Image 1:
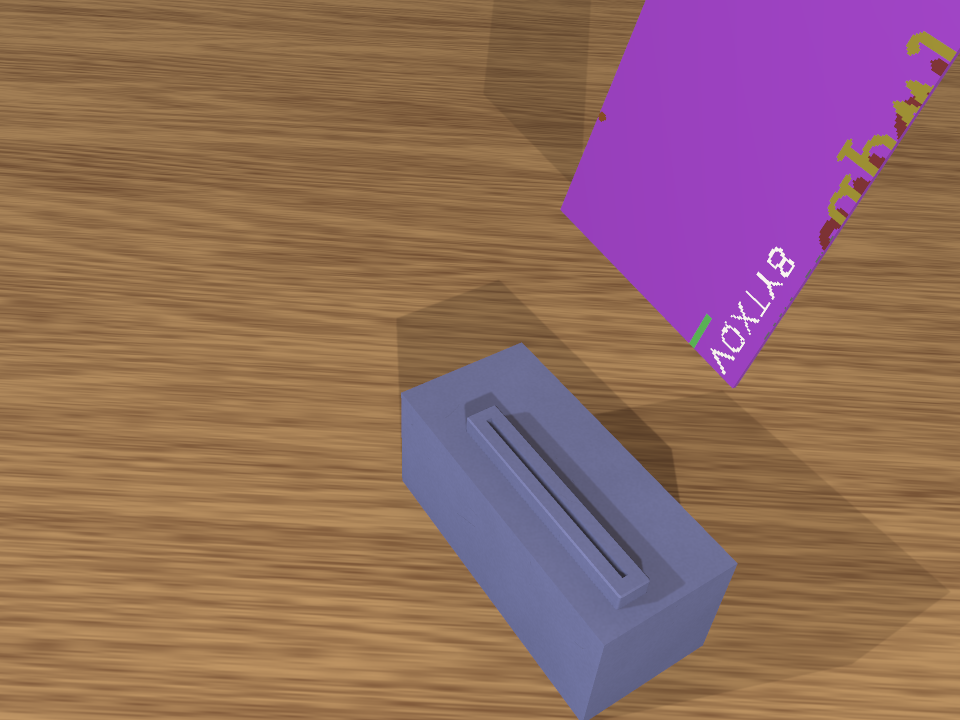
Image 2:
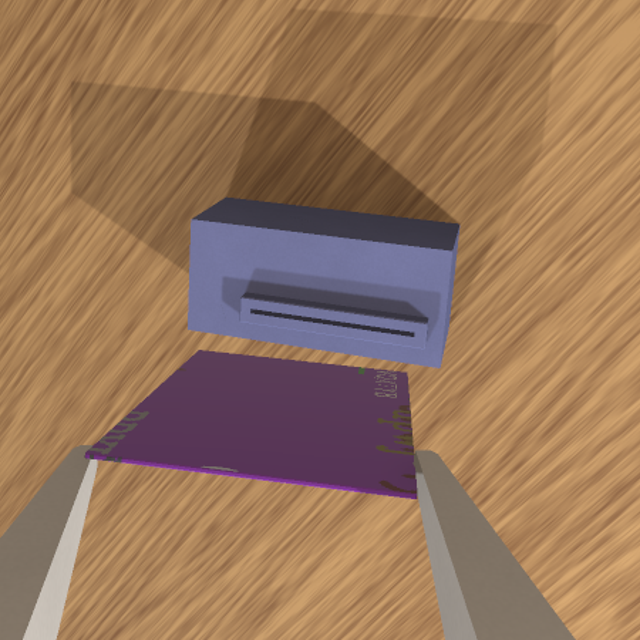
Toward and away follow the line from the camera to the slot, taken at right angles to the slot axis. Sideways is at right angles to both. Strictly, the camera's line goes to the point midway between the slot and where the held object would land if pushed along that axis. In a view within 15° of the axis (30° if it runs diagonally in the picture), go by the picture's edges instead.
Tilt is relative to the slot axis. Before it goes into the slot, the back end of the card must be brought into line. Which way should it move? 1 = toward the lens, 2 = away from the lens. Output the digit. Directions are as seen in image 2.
2

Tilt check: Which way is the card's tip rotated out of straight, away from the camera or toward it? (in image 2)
The tip is rotated 13° away from the camera.

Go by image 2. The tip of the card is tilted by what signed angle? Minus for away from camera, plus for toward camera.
-13°

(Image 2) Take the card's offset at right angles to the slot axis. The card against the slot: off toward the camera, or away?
toward the camera
